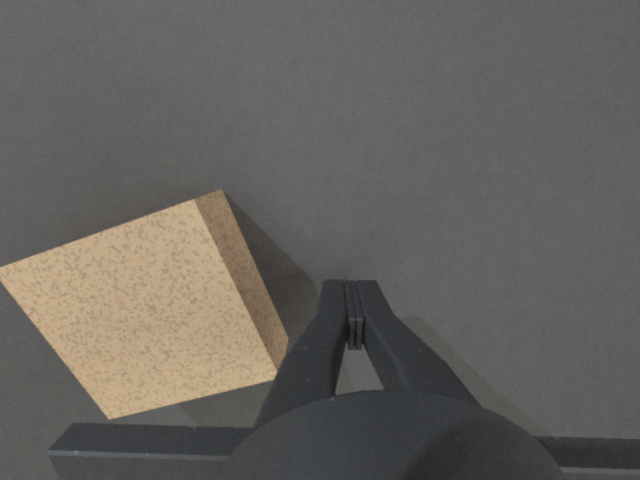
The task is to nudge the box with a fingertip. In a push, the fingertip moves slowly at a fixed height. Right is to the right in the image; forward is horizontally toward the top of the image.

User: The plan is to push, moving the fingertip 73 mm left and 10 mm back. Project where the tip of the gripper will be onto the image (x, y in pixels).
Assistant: [197, 309]

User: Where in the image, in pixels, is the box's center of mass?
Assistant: [162, 309]

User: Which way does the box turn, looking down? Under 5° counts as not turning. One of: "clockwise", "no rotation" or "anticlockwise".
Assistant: no rotation
